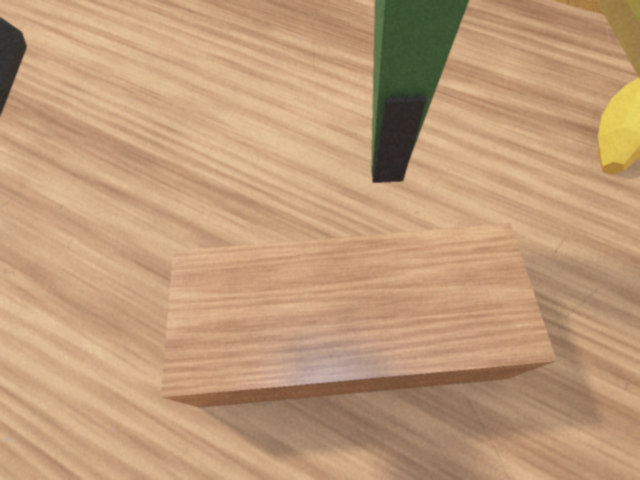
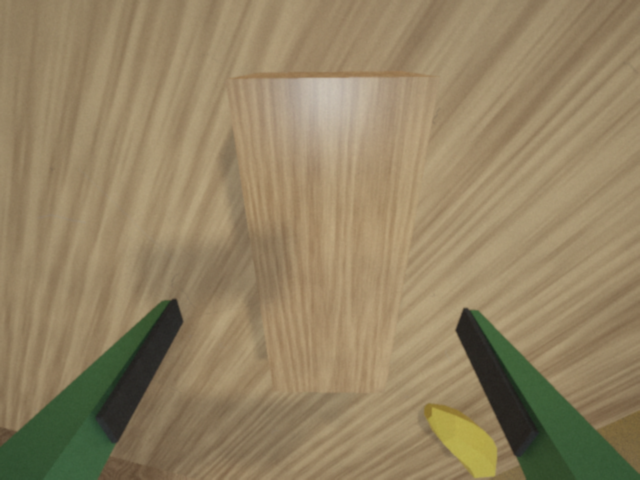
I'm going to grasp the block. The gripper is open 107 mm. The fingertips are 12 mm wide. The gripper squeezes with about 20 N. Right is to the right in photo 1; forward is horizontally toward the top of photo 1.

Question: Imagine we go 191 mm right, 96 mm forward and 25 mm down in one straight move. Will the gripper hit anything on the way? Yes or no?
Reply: Yes
